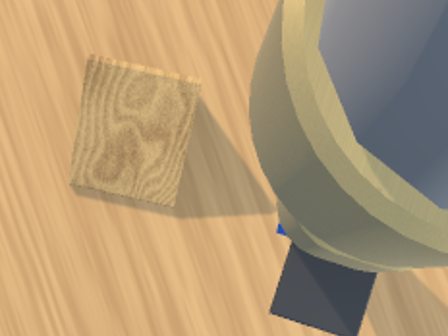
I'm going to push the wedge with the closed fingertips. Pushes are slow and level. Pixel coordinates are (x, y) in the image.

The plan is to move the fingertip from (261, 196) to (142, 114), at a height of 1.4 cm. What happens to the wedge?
It slides along with almost no turn.
